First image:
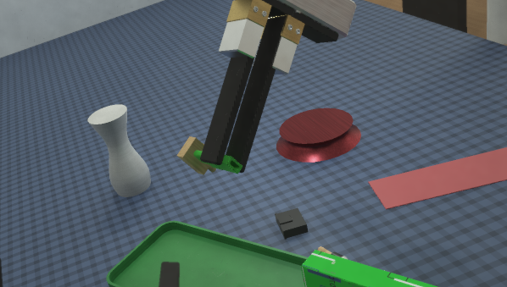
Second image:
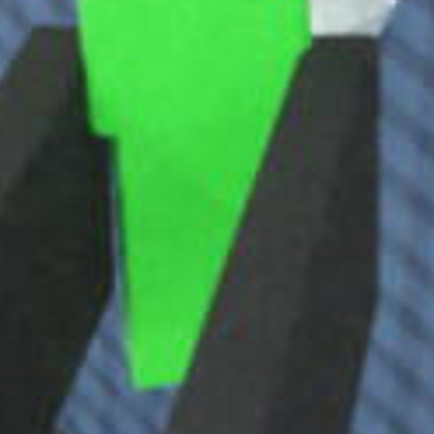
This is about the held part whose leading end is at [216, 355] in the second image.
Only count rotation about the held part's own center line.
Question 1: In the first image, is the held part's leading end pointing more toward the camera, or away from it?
Toward
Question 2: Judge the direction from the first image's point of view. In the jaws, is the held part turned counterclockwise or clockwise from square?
Clockwise
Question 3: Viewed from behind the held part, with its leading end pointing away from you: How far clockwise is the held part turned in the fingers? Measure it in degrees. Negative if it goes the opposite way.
-18
